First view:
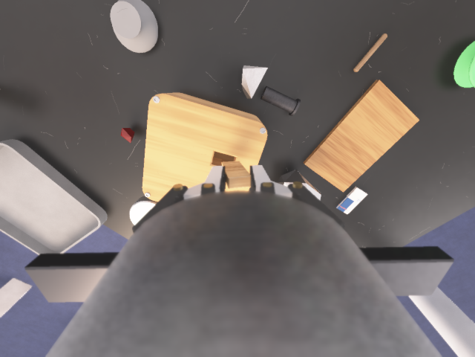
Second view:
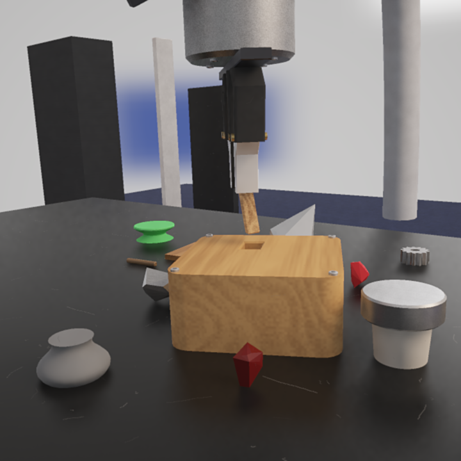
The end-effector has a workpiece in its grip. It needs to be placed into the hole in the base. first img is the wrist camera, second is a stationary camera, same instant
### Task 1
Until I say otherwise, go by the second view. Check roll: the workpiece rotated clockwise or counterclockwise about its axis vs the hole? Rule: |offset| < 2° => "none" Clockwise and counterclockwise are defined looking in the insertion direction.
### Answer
counterclockwise

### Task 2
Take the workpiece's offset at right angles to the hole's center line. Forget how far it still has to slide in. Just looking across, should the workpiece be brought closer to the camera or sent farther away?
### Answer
closer

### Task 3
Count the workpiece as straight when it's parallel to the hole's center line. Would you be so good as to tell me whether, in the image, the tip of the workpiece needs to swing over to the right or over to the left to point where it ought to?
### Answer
It needs to swing 8° over to the left.

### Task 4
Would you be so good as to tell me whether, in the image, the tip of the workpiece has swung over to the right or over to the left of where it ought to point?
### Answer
It has swung 8° over to the right.

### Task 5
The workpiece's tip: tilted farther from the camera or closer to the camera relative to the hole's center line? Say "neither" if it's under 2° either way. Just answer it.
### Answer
closer

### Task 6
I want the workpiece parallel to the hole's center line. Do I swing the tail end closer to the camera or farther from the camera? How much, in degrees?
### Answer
closer, 9°
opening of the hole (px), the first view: (223, 161)
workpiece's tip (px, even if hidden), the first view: (230, 165)
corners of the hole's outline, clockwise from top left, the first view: (214, 151), (236, 157), (232, 170), (211, 164)
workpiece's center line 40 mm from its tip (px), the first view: (239, 181)
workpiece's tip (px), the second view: (252, 233)
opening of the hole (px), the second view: (251, 245)
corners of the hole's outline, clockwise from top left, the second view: (244, 241), (263, 241), (259, 249), (239, 248)
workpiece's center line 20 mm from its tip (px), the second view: (247, 202)
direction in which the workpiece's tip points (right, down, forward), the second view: [0.17, 0.98, 0.06]
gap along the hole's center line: 6.7 mm
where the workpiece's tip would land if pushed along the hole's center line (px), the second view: (252, 243)
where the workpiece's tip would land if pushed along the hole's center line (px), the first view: (230, 162)
